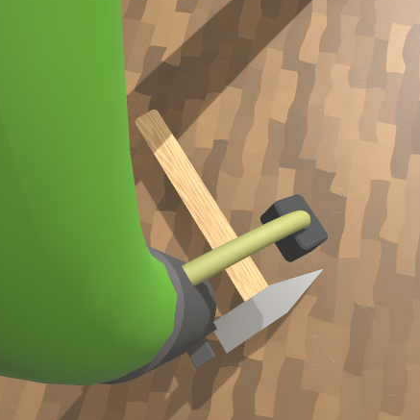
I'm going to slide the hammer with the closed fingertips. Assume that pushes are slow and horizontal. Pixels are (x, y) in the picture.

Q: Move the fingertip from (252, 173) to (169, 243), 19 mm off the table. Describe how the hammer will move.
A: It slides, and turns counterclockwise by about 35° (seen from above).
